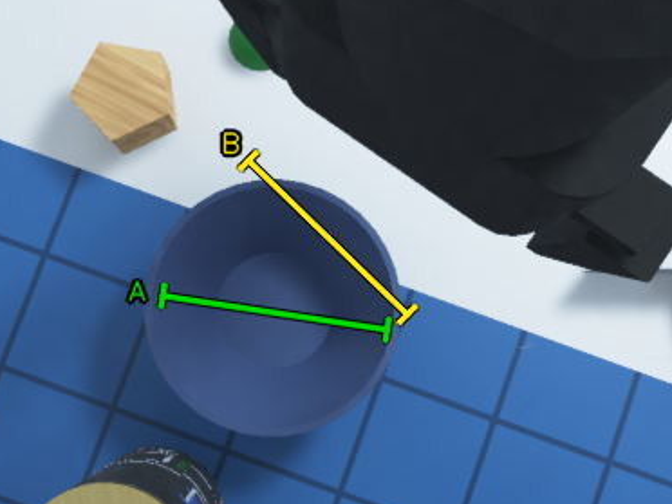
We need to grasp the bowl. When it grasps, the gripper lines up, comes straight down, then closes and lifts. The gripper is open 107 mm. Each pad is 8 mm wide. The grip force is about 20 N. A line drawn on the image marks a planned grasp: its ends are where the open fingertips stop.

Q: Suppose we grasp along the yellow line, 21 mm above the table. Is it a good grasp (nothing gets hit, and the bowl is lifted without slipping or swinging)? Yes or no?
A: No
